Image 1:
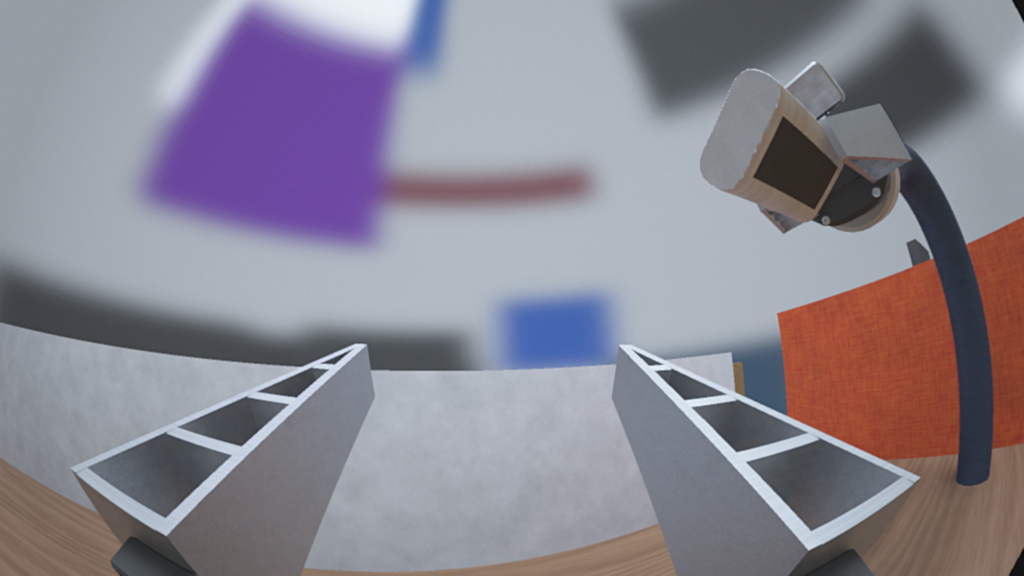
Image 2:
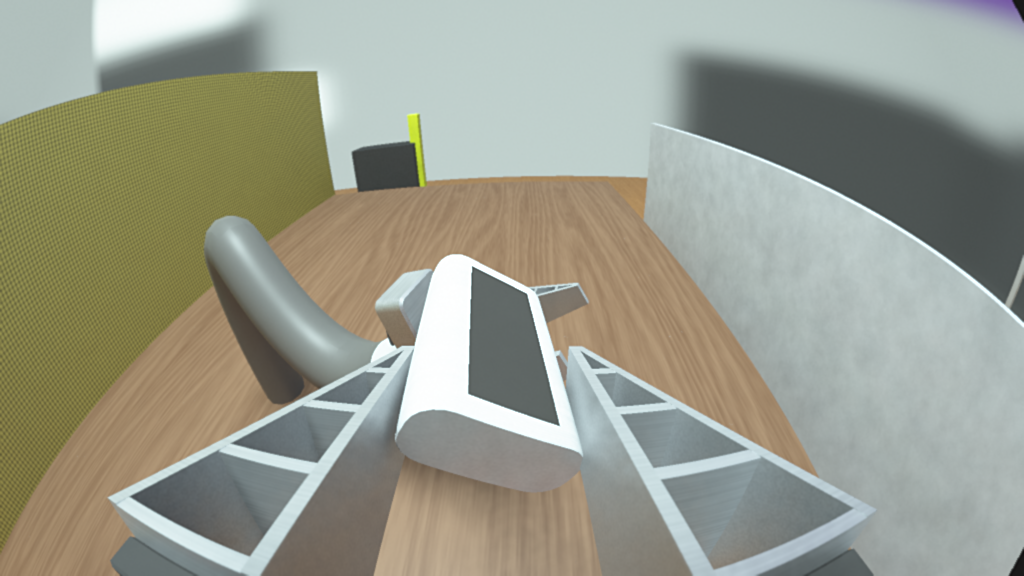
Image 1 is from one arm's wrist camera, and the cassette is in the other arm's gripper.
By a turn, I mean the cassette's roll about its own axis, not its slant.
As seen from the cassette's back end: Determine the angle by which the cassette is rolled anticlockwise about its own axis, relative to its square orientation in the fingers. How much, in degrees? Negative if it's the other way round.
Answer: -30

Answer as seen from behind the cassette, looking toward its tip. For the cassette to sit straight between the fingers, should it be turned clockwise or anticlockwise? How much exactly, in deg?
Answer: anticlockwise, 30 degrees
